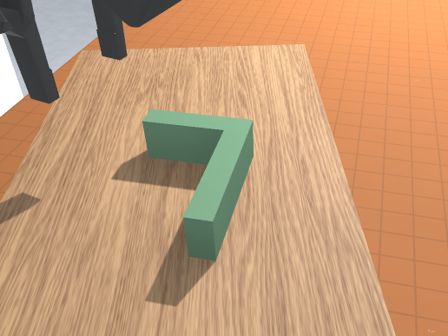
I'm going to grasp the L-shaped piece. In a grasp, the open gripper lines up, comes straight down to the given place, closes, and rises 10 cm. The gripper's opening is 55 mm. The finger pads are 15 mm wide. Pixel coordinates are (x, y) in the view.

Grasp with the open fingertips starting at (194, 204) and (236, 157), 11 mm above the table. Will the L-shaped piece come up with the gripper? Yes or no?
No
